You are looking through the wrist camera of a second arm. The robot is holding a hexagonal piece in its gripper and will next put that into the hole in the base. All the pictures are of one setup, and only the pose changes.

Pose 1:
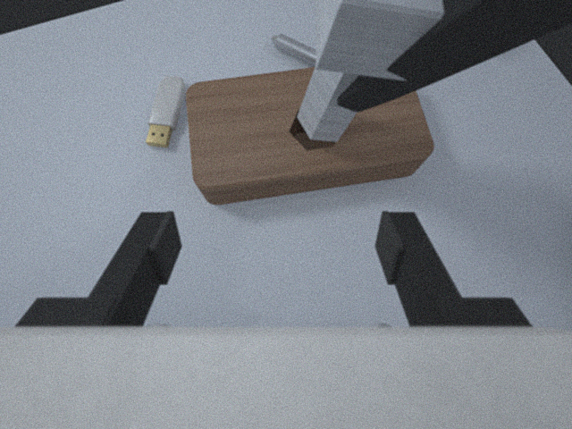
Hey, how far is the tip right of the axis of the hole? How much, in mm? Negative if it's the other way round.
3.0

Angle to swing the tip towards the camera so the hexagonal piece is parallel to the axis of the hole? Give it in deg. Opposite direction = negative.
1
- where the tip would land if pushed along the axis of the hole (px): (321, 126)

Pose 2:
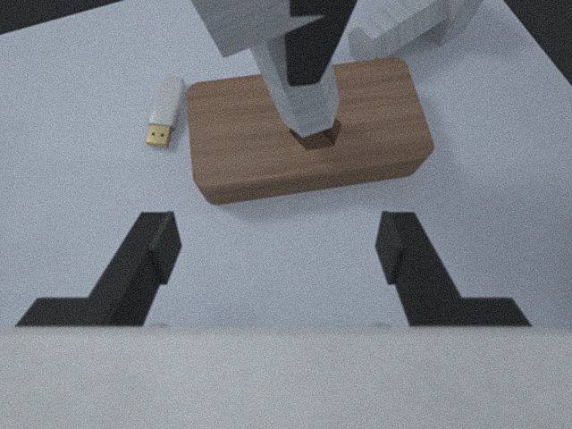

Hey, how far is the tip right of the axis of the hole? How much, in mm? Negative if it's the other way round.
-3.1

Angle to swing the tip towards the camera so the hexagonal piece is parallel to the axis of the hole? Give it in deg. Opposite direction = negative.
-1
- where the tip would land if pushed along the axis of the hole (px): (308, 136)

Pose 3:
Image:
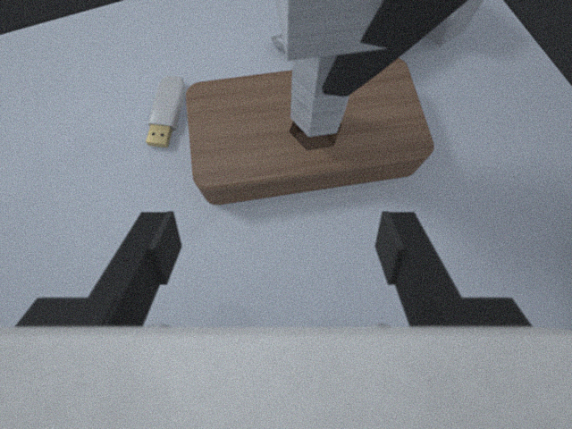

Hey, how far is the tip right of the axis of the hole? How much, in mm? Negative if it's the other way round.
0.0

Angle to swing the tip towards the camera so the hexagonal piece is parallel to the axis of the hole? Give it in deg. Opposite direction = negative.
0
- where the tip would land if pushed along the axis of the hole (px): (315, 127)

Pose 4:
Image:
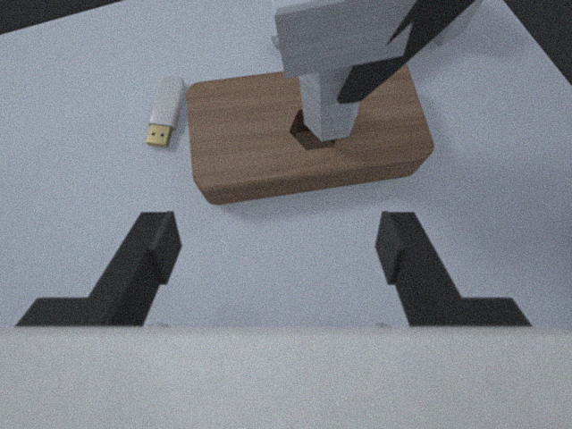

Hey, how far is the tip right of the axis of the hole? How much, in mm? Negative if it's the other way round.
6.8

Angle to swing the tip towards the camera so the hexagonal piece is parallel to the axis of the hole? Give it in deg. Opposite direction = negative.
2
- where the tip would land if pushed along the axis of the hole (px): (329, 125)

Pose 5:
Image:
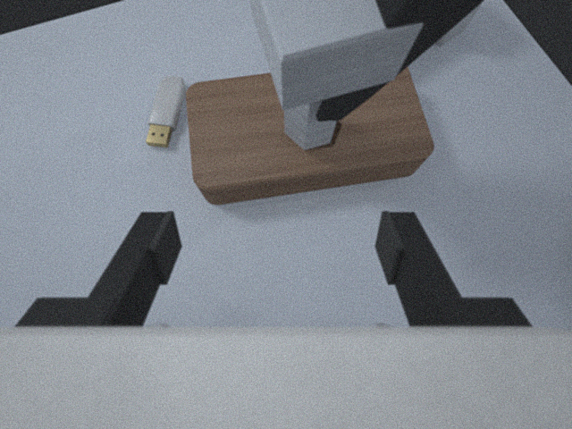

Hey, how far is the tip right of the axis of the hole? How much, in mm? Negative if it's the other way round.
-2.9

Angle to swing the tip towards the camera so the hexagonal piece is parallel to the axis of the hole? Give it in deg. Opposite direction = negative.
6
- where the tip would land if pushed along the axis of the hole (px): (309, 130)

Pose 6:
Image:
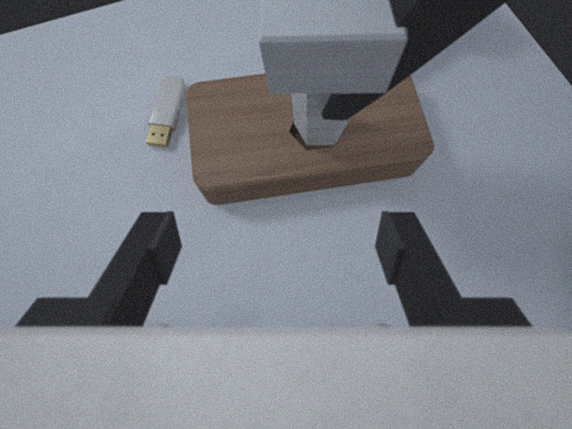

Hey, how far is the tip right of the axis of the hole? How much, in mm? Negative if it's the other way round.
2.2

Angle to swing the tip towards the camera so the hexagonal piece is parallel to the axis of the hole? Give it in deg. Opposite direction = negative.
7
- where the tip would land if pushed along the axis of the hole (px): (320, 127)

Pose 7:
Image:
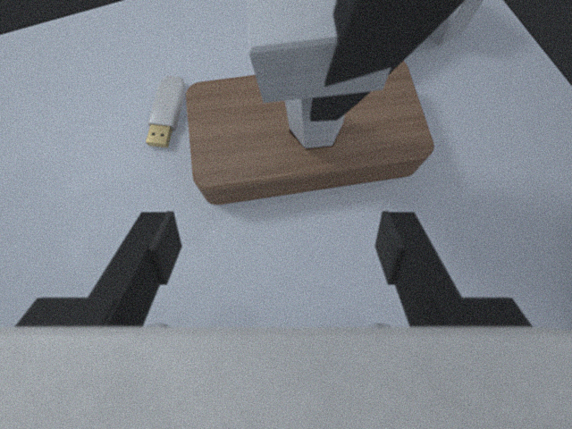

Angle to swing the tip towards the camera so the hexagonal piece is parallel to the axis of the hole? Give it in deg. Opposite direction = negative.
7
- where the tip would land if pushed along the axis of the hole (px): (315, 131)

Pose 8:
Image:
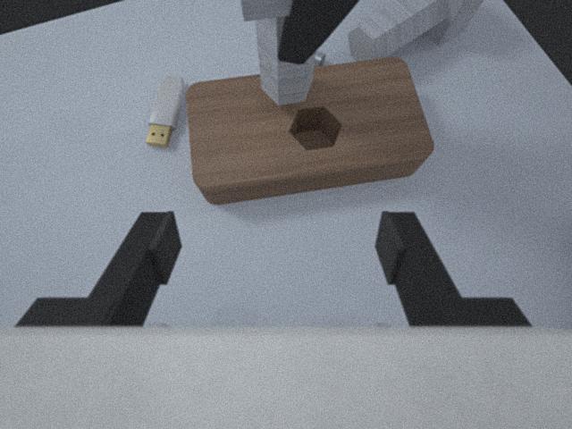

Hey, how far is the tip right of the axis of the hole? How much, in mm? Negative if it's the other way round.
-16.8

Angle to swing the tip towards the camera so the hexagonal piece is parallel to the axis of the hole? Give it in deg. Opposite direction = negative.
0
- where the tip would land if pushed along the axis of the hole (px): (286, 93)
